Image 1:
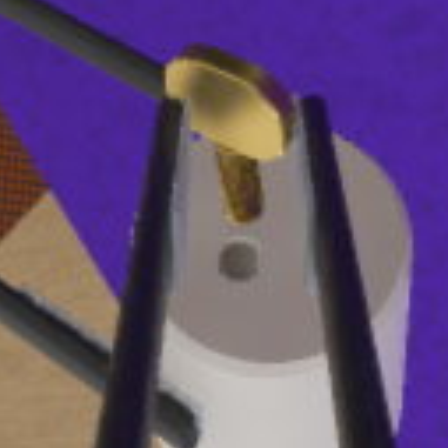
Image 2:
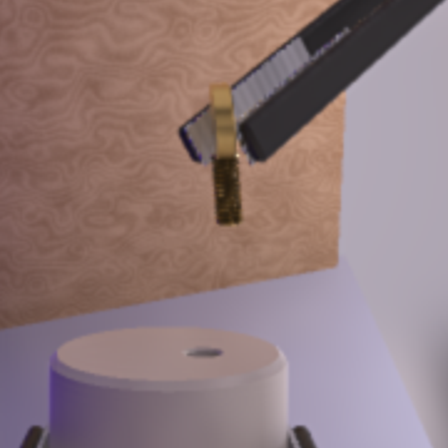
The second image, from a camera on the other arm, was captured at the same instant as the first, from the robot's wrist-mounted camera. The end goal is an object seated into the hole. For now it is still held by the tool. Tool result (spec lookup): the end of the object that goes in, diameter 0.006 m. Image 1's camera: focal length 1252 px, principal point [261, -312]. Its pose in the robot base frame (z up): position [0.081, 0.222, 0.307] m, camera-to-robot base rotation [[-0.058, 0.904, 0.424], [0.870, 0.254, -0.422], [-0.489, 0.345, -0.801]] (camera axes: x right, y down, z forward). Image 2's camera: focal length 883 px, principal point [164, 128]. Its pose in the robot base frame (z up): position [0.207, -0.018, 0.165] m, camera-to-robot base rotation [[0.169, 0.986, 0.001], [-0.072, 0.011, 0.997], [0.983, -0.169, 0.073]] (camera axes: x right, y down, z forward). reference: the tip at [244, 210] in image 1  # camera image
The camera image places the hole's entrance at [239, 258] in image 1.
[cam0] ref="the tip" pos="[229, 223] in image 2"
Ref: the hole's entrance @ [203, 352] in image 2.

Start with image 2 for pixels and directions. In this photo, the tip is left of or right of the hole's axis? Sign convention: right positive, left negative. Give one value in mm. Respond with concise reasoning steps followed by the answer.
Tip at [229, 223], hole at [203, 352]
Gap along the axis ≈ 24.9 mm
Pushed straight in, it lands at [229, 345]
Its miss has a component of 26.7 px right
Scale that way ≈ 5.0 px/mm
Offset = 26.7 / 5.0 = 5.3 mm
Final answer: 5.3

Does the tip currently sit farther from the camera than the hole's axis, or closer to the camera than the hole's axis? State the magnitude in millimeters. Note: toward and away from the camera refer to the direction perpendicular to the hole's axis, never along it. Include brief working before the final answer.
Image 2: tip at [229, 223], hole at [203, 352]
Image 1: tip at [244, 210], hole at [239, 258]
Let g be the gap along the axis, d the offset away from image 2's camera, and s the offset to the right in image 2
s ≈ 5.3 mm
In image 2 it looks 25.6 mm out along the axis: 0.97 g + 0.23 d = 25.6
In image 1 it looks 1.1 mm across the axis (right is positive): 0.76 d - 0.65 s = 1.1
Solving: g = 25.0 mm, d = 6.0 mm
Final answer: 6.0 mm farther

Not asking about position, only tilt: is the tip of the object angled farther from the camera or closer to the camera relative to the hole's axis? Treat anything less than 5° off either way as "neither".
Farther
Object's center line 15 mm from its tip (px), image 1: [234, 134]
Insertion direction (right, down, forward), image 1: [0.02, 0.83, 0.55]
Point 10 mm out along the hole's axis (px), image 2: [202, 301]
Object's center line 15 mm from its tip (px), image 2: [224, 150]
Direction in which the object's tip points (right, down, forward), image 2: [0.08, 0.99, 0.12]
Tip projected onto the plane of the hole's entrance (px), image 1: [249, 305]
